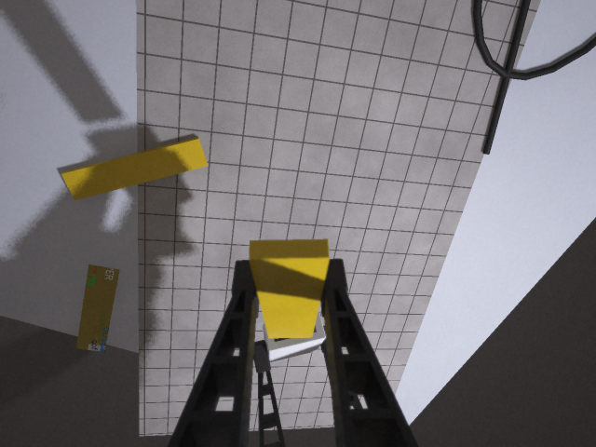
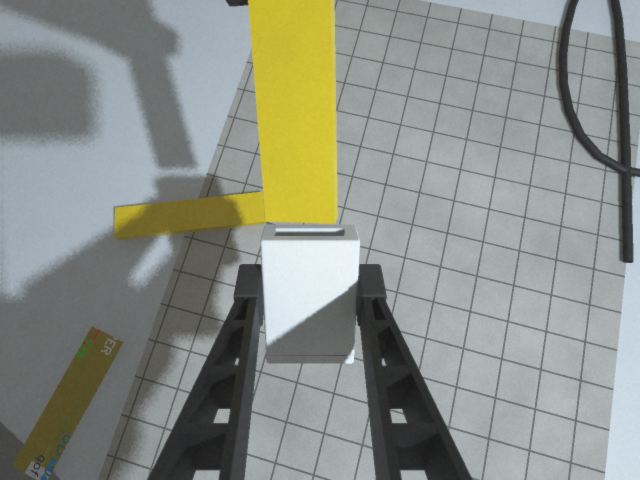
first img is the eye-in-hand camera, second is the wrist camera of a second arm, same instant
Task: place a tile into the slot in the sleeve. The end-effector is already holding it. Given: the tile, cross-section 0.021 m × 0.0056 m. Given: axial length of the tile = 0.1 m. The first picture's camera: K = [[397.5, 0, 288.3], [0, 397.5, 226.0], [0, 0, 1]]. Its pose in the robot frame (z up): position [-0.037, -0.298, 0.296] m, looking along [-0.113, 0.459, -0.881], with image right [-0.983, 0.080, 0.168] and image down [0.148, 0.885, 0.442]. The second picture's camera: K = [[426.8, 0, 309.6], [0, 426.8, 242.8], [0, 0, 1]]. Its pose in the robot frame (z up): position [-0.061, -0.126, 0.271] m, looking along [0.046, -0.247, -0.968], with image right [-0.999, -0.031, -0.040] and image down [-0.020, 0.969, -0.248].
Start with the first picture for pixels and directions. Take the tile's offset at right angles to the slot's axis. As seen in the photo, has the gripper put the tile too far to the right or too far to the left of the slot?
It has put it too far to the left.
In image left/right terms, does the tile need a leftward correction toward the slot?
No
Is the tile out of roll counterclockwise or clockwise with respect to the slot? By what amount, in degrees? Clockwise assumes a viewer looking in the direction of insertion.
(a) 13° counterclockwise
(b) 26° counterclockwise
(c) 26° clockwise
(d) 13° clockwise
d
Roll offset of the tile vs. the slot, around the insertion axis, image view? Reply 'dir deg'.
cw 13
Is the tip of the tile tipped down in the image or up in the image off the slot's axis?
down
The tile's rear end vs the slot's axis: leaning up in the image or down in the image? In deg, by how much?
up, 2°
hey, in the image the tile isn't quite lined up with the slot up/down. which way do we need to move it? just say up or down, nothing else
up
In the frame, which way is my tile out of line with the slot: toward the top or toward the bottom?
bottom
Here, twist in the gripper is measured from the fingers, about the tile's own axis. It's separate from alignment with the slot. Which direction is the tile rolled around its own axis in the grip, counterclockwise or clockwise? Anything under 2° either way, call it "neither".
neither
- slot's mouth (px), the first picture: (294, 330)
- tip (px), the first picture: (290, 332)
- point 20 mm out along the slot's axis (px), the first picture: (296, 322)
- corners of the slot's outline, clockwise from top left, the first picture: (271, 329), (313, 320), (316, 332), (274, 342)
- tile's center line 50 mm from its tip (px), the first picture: (289, 302)
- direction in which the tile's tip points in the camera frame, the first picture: [0.01, 0.46, 0.89]
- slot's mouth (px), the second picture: (310, 232)
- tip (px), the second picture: (301, 220)
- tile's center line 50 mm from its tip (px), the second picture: (293, 36)
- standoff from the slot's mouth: 4 mm
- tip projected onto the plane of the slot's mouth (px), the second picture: (301, 233)
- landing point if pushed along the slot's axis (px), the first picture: (289, 333)
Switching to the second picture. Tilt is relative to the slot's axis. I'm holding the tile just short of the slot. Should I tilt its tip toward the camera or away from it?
Away from the camera.
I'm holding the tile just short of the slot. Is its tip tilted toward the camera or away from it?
Toward the camera.
